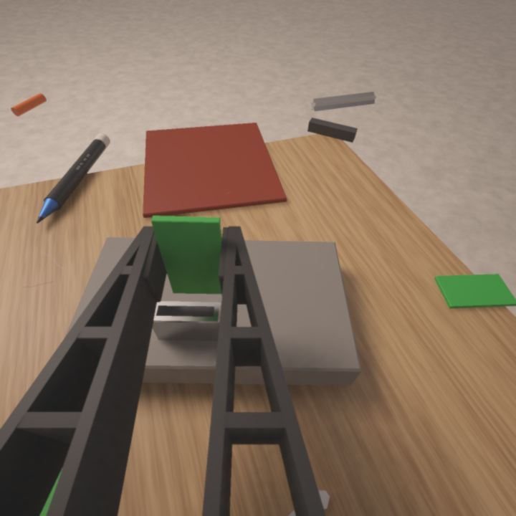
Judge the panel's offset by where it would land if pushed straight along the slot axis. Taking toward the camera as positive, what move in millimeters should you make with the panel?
2 mm

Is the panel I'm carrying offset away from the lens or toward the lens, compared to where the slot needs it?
It's offset away from the lens.

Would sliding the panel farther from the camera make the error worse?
Yes

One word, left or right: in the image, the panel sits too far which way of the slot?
right

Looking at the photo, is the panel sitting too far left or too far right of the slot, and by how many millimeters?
Too far right, 7 mm
